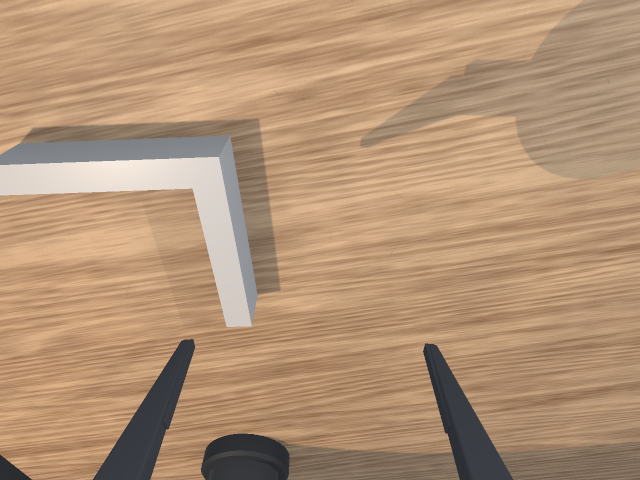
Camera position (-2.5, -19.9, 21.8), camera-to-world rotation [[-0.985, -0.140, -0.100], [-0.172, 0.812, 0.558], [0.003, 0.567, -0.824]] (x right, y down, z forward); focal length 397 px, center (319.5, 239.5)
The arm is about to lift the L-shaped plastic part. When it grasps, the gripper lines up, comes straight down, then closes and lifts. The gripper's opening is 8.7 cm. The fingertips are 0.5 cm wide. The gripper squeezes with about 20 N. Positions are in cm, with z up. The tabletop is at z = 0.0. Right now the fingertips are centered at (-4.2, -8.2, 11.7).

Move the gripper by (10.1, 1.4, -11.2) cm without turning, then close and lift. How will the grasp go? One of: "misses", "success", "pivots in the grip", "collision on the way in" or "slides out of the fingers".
collision on the way in

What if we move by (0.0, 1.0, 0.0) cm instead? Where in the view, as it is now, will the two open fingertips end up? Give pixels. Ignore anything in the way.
(194, 359) and (416, 363)

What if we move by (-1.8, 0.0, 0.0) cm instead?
(243, 348) and (469, 352)
